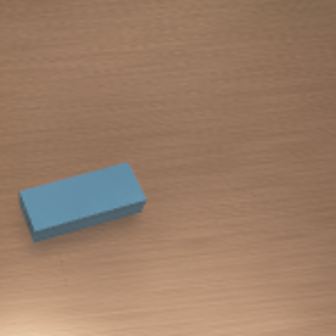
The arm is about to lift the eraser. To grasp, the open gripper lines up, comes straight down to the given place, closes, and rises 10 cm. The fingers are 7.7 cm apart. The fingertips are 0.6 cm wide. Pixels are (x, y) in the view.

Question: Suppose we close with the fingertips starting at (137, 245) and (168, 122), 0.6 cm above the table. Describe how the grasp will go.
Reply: A finger catches its edge, and pushes it aside.
